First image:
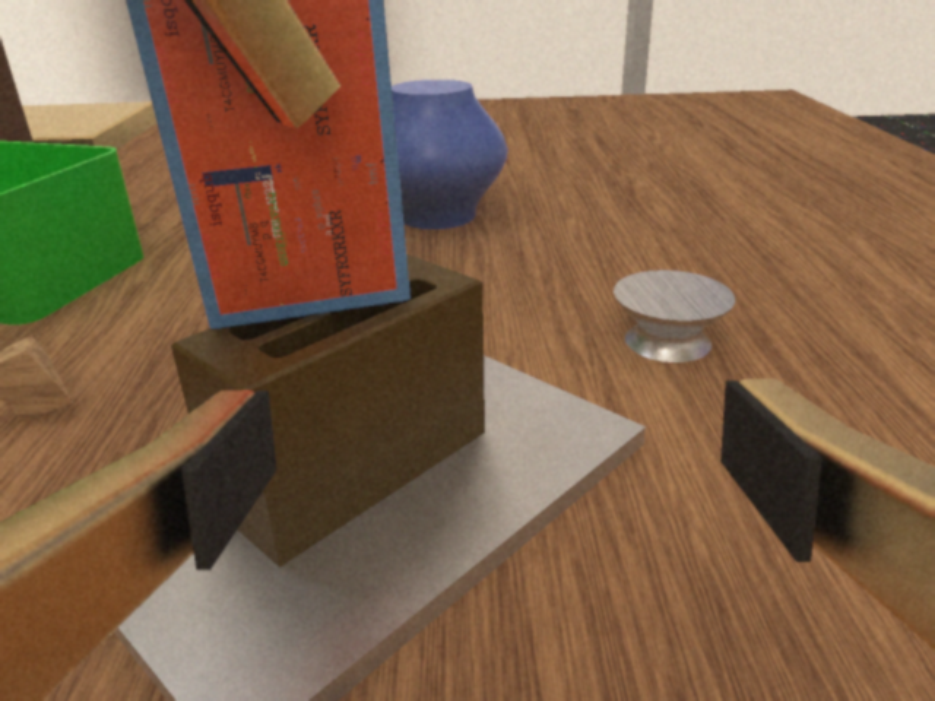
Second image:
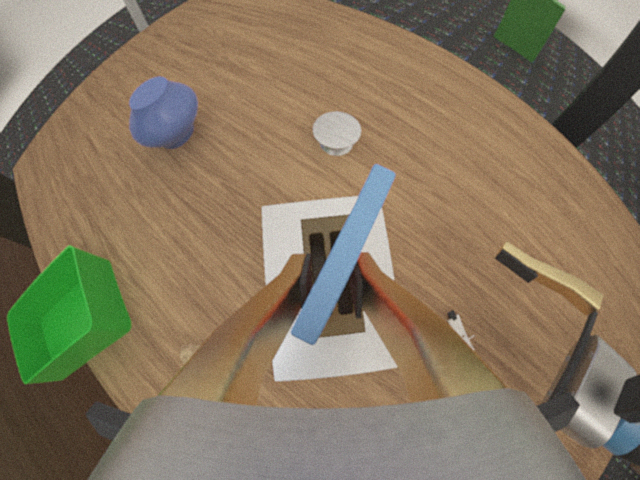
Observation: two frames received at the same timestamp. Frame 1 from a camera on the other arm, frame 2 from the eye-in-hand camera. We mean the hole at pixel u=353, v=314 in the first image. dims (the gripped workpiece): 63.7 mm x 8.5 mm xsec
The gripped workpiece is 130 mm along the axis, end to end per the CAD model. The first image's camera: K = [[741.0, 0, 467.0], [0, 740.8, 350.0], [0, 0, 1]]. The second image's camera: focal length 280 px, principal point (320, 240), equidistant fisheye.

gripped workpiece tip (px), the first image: (312, 309)
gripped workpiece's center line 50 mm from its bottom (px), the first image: (286, 157)
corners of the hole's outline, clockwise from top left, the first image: (254, 346), (416, 277), (440, 286), (276, 359)
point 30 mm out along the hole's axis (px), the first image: (344, 226)
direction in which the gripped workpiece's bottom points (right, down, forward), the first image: [0.04, 0.85, 0.53]
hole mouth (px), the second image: (341, 271)
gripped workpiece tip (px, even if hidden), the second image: (330, 284)
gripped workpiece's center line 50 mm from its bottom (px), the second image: (334, 276)
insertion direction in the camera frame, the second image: [0.02, 0.28, 0.96]
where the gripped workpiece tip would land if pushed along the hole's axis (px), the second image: (330, 284)
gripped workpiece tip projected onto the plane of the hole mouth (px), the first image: (312, 315)

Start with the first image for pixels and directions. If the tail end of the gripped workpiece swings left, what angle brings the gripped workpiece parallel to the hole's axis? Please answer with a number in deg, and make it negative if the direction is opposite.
-1.2

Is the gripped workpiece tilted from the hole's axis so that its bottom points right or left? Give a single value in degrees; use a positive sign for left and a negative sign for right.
-1.2

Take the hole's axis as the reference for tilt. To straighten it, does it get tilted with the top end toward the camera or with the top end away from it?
Top away

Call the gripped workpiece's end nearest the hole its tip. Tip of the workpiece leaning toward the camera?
No

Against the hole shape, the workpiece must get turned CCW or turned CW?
CCW

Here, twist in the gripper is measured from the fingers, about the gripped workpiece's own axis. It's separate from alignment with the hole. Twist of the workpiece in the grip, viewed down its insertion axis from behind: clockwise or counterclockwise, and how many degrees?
Clockwise 27.4°

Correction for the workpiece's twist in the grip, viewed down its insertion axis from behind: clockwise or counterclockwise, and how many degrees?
Counterclockwise 27.4°
